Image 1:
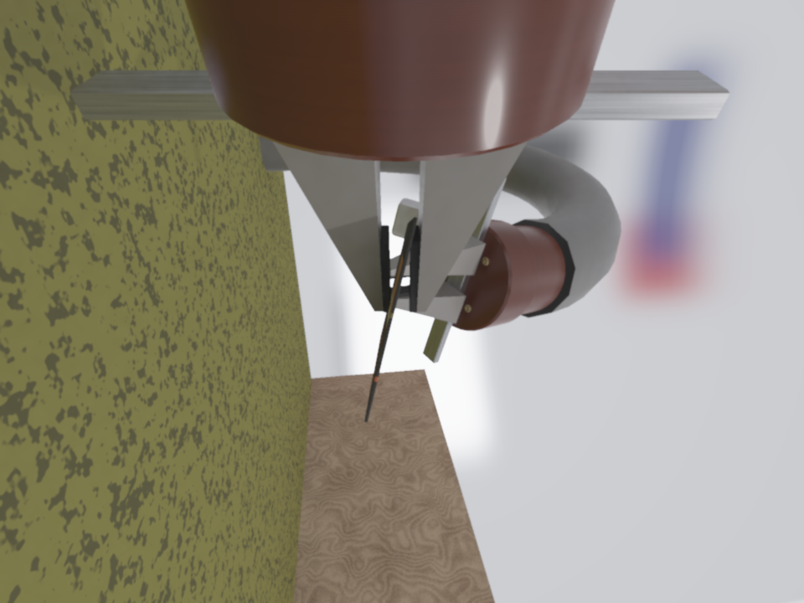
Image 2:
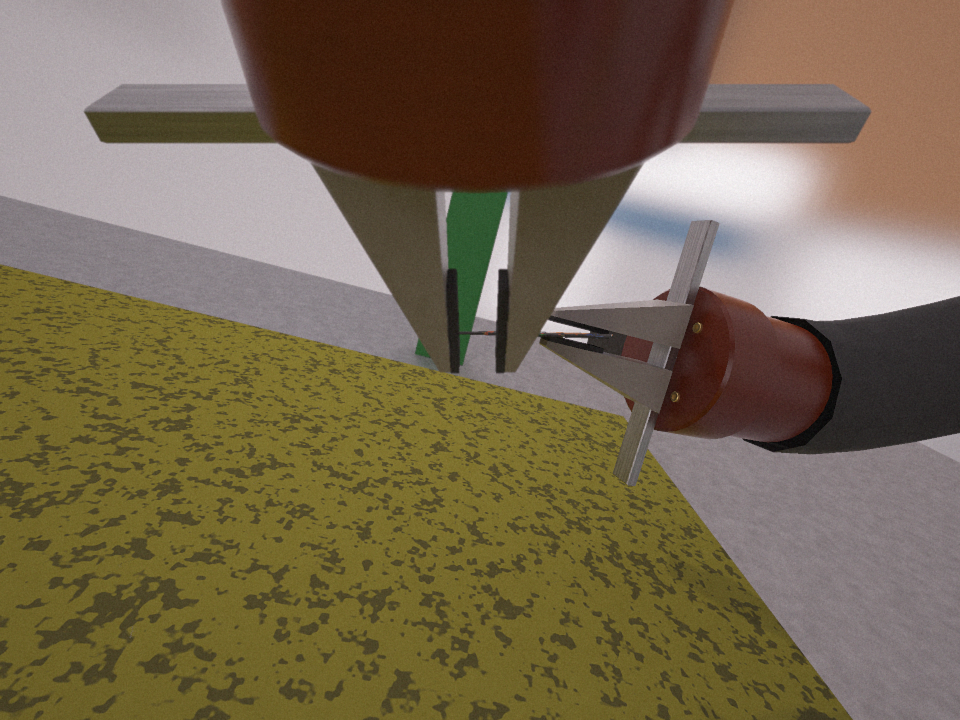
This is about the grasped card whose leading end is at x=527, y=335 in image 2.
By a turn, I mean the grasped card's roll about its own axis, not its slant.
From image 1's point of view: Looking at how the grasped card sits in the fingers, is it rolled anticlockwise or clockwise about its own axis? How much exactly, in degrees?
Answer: 14° clockwise
